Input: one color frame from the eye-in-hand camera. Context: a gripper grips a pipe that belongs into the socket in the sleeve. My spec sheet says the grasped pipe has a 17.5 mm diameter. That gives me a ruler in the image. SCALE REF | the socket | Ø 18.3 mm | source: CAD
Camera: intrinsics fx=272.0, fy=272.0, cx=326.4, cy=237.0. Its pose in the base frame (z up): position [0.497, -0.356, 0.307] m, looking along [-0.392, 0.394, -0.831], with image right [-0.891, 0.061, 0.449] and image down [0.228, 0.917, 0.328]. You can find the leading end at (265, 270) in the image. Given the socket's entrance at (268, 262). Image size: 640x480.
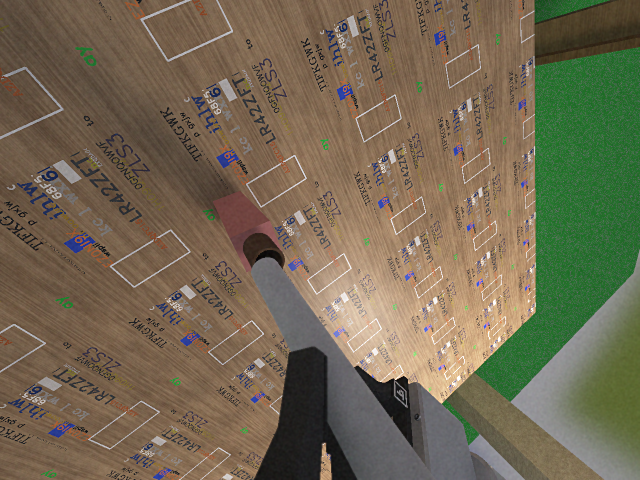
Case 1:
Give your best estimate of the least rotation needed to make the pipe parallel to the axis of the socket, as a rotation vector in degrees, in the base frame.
[4, 2, 0]

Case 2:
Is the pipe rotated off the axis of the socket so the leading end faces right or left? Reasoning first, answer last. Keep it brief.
Leading end at (265, 270)
50 mm back along its center line: (297, 321)
If it were straight, that would be at (293, 316)
The difference has a component of 3.6 px right
At about 2.1 px/mm, that's 3.6 / 2.1 = 1.7 mm
Its tail end leans asin(1.7 / 50) = 2° that way, so its leading end points left
Answer: Left

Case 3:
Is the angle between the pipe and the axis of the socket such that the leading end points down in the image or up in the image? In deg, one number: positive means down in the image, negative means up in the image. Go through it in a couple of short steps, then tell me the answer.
Leading end at (265, 270)
50 mm back along its center line: (297, 321)
If it were straight, that would be at (293, 316)
The difference has a component of 6.4 px down in the image
At about 1.75 px/mm, that's 6.4 / 1.75 = 3.7 mm
Its tail end leans asin(3.7 / 50) = 4° that way, so its leading end points up in the image
Answer: -4

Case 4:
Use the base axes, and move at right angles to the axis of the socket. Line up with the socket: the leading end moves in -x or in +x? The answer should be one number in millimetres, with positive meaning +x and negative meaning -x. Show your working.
Move right ≈ 5.3 mm, along [-1.00, 0.07, 0.00]
Move down in the image ≈ 1.5 mm, along [0.07, 1.00, 0.00]
x: 5.3 × -1.0 + 1.5 × 0.07 = -5.2 mm
Answer: -5.2

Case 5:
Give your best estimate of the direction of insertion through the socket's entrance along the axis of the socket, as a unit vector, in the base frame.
[0.00, 0.00, -1.00]

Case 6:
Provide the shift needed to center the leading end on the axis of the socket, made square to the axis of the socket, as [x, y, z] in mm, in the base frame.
[-5.2, 1.8, 0.0]

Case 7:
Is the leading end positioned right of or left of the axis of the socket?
Left

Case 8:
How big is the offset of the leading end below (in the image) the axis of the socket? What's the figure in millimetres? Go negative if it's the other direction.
-1.5

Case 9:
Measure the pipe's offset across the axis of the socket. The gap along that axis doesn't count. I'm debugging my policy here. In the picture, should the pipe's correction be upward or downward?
Downward

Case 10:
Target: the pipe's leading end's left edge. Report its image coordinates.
(251, 273)

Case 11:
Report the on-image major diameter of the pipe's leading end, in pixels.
29

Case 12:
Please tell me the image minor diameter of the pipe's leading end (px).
23

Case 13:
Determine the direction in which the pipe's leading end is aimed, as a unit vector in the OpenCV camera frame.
[-0.48, -0.39, 0.79]

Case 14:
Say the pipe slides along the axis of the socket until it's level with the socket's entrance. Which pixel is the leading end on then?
(260, 262)
